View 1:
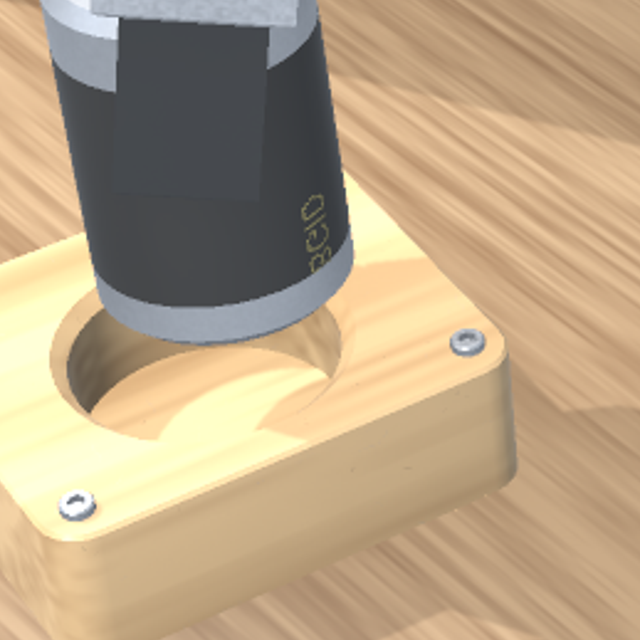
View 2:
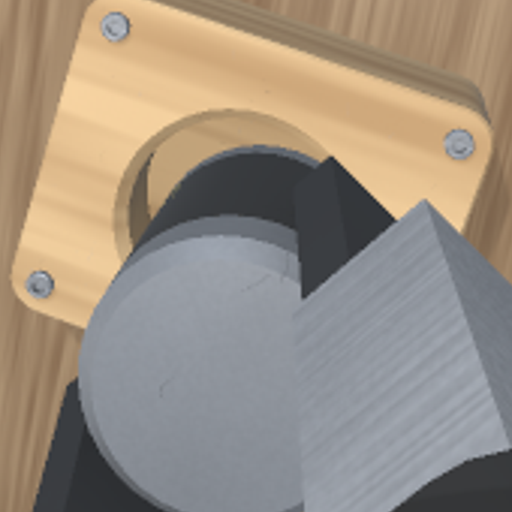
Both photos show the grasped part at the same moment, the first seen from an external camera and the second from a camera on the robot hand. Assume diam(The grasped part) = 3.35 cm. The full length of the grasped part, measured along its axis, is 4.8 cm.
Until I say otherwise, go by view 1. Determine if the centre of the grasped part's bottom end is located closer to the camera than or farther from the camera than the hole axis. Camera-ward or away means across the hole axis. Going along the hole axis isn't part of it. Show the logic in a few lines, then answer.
View 1: leading end at [228, 280], hole at [203, 342]
View 2: leading end at [263, 250], hole at [234, 229]
Let g be the gap along the axis, d the offset away from view 1's camera, and s the offset to the right in view 1
s ≈ 4.3 mm
In view 1 it looks 7.6 mm out along the axis: 0.78 g + 0.63 d = 7.6
In view 2 it looks 1.2 mm out along the axis: 0.4 g - 0.86 d + 0.31 s = 1.2
Solving: g = 7.0 mm, d = 3.4 mm
=> farther
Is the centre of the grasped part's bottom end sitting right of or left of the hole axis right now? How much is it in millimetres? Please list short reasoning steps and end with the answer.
Leading end at [228, 280], hole at [203, 342]
Gap along the axis ≈ 7.0 mm
Pushed straight in, it lands at [233, 322]
Its miss has a component of 33.3 px right
Scale that way ≈ 7.71 px/mm
Offset = 33.3 / 7.71 = 4.3 mm
=> right, 4.3 mm
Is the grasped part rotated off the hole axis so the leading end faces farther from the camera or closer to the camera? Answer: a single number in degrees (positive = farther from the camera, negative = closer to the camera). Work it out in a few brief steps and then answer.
If it were straight, the grasped part would be seen about 52° from end-on
It's seen about 57° from end-on
Its rear end leans 57 - 52 = 5° farther from the camera, so its leading end points closer to the camera
=> -5
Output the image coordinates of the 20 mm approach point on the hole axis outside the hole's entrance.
[185, 222]
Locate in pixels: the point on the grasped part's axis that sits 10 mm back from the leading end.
[217, 216]
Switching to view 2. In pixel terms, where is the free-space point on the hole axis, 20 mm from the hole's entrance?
[213, 283]
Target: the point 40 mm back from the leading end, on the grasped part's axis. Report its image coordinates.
[232, 359]
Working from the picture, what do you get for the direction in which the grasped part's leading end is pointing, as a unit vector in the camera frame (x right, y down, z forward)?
[0.11, -0.09, 0.99]
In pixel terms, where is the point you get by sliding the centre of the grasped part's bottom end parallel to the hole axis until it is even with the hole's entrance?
[269, 232]
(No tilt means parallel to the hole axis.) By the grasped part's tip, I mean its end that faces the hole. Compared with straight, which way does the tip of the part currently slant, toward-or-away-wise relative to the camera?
Away from the camera
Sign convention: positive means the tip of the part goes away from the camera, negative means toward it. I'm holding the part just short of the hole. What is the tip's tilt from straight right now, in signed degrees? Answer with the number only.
5
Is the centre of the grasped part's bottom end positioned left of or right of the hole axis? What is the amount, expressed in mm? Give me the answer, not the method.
right, 5.3 mm
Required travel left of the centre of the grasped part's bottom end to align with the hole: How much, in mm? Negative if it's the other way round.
+5.3
